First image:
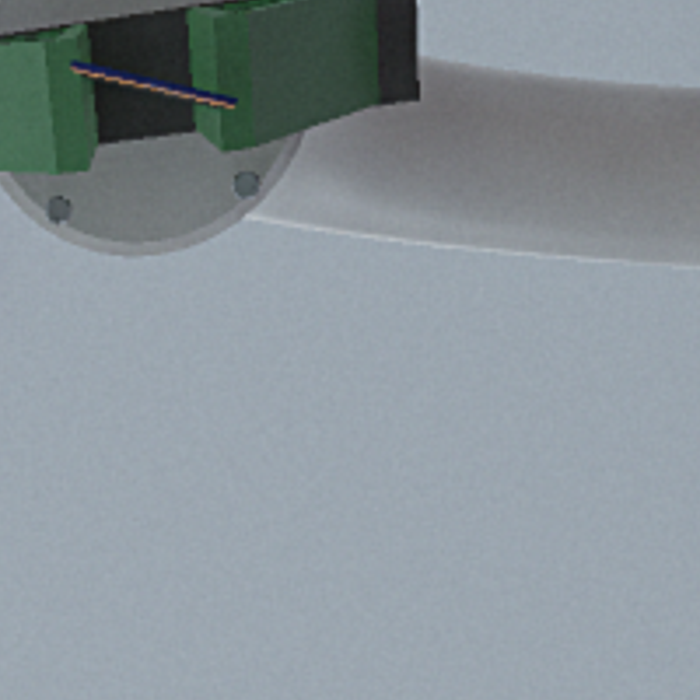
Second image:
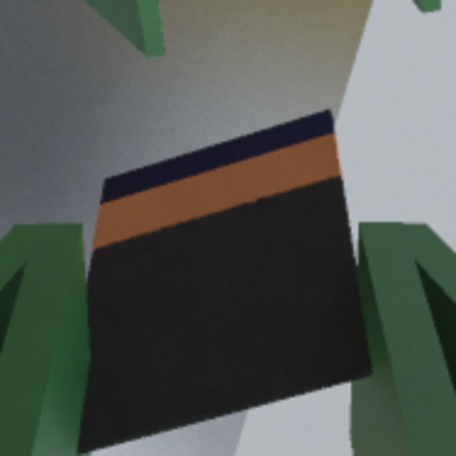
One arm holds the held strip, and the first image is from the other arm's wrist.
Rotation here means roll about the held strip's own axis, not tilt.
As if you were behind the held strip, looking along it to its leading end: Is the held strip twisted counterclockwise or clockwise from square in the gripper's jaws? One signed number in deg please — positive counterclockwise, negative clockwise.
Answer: 20
